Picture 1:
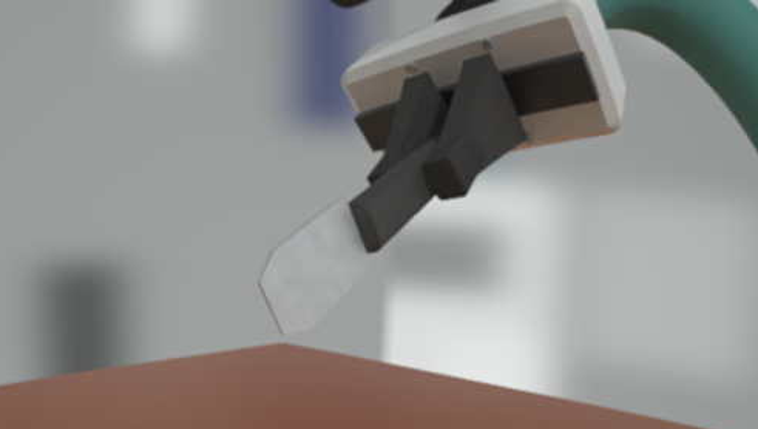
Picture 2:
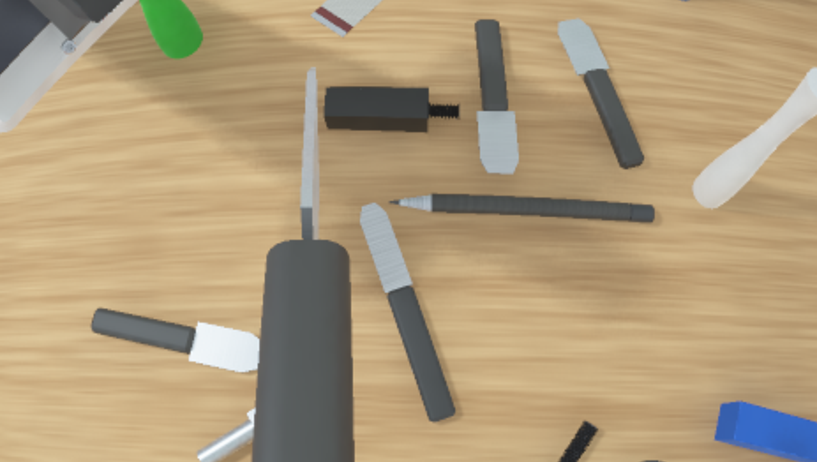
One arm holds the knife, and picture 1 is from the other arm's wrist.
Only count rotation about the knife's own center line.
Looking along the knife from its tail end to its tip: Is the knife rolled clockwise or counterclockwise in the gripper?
counterclockwise
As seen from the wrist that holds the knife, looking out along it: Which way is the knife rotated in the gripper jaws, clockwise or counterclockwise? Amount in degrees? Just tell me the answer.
3° counterclockwise
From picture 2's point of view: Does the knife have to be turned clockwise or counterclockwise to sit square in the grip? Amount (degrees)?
3° clockwise
